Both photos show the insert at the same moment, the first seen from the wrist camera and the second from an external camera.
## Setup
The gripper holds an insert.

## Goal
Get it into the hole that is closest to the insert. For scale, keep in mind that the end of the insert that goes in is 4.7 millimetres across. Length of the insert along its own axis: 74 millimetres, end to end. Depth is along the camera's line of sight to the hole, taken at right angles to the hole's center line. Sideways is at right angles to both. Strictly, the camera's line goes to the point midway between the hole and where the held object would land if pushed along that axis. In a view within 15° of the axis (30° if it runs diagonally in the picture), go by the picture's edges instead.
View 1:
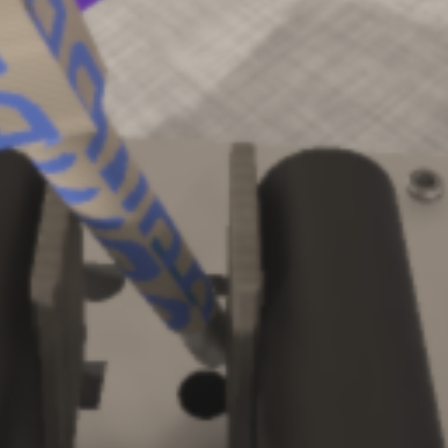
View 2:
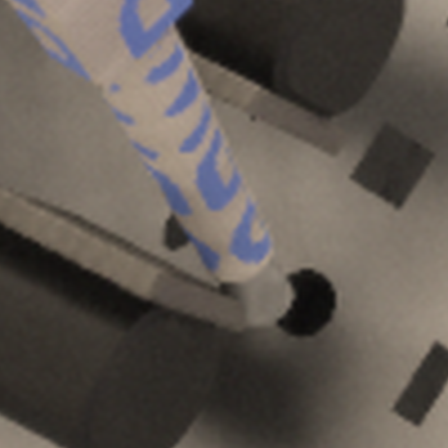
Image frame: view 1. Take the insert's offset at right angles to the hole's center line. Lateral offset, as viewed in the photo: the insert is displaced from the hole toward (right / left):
Right

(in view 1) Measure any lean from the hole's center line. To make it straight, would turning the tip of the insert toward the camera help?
Yes

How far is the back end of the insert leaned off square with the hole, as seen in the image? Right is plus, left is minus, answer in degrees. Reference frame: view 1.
-20°

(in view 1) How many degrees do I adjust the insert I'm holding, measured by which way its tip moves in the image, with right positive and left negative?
-20°
